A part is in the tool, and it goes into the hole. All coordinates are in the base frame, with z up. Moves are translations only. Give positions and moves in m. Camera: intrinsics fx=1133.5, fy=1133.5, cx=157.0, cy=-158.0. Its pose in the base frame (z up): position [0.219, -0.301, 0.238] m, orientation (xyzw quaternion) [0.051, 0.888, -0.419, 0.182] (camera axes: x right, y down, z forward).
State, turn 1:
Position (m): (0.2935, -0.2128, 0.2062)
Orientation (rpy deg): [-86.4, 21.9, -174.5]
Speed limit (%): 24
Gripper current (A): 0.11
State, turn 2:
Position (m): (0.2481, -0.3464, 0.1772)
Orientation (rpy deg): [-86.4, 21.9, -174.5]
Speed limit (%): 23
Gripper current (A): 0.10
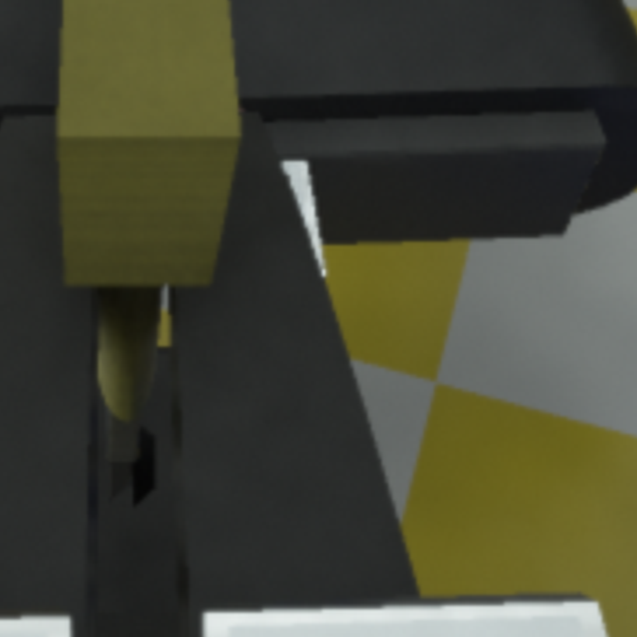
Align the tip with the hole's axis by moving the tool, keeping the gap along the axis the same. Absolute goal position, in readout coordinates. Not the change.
(0.2463, -0.3497, 0.1765)

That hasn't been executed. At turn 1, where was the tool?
(0.2935, -0.2128, 0.2062)

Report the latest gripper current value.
0.10 A
